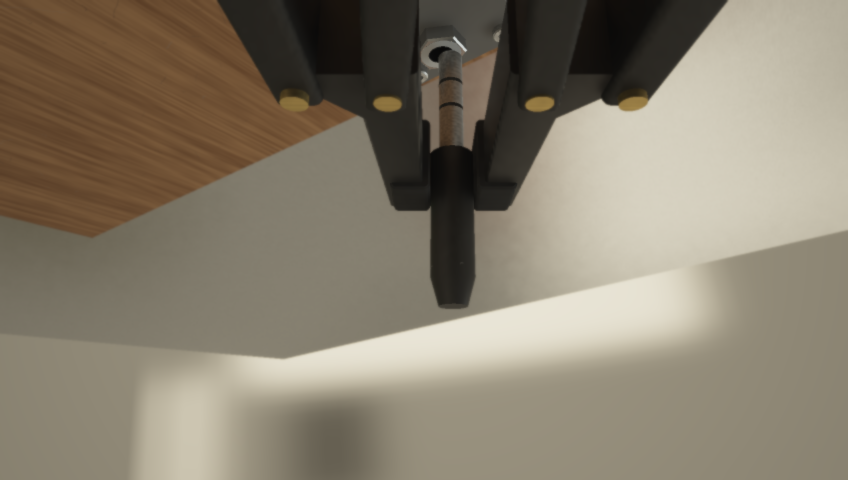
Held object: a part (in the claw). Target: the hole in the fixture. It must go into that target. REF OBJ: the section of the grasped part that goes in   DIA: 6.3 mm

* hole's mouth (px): (441, 54)
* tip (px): (450, 54)
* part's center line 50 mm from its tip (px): (452, 228)
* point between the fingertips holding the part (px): (451, 179)
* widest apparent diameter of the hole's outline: 25 px
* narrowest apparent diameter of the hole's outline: 16 px
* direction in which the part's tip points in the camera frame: [0.00, -0.95, 0.30]
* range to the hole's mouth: 16.0 cm

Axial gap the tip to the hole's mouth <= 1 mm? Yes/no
yes
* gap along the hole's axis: 0.4 mm
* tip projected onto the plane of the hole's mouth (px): (450, 53)

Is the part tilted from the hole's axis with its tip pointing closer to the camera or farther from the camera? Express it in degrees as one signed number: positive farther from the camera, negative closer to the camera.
-2

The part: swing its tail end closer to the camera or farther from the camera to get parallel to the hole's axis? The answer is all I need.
closer

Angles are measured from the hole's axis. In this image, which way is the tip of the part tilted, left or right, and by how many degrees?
Right, 7 degrees

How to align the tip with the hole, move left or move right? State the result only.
left
